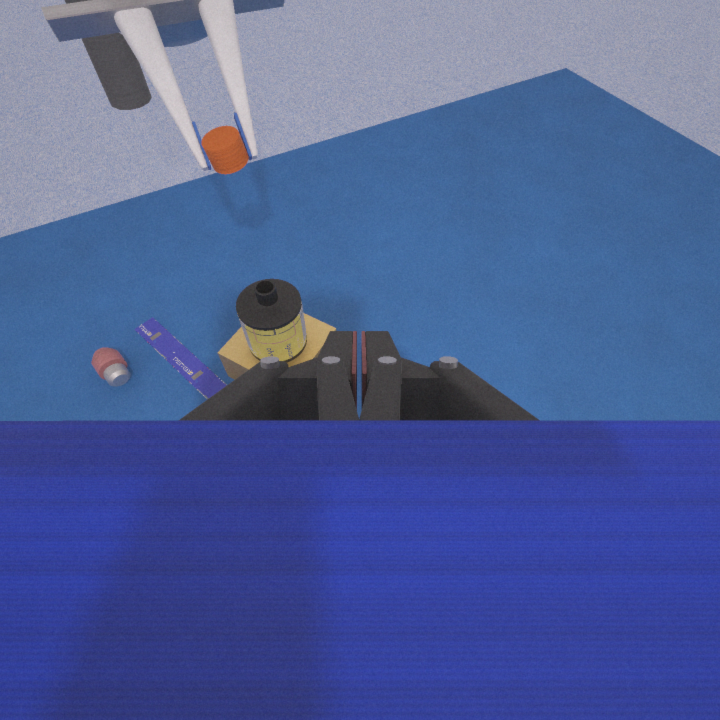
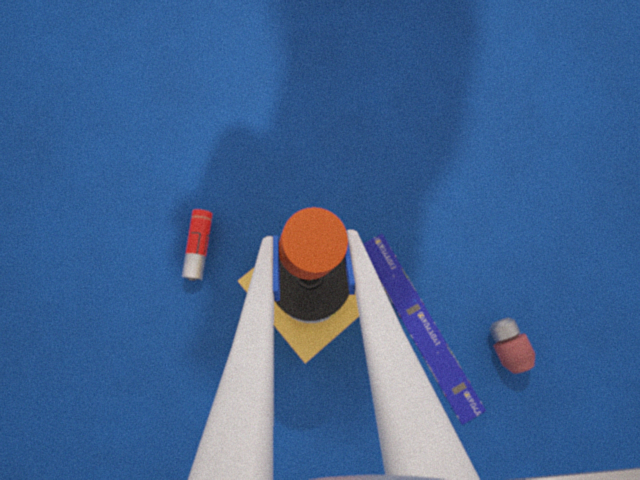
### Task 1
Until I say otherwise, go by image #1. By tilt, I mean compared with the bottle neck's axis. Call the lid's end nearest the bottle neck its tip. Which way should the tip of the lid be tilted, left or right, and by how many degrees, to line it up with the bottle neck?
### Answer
Left, 9.5 degrees
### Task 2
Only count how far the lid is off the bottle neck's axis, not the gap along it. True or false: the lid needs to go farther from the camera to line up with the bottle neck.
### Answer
False
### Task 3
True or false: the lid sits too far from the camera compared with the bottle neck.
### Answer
True
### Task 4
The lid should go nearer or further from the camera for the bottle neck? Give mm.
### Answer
Nearer, 5 mm.
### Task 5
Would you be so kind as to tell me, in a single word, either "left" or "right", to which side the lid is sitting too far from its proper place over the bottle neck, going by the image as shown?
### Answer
left
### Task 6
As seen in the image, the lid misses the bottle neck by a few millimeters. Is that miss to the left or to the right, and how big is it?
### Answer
To the left, 1 mm
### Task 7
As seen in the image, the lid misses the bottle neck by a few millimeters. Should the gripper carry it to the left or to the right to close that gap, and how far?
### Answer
To the right, 1 mm
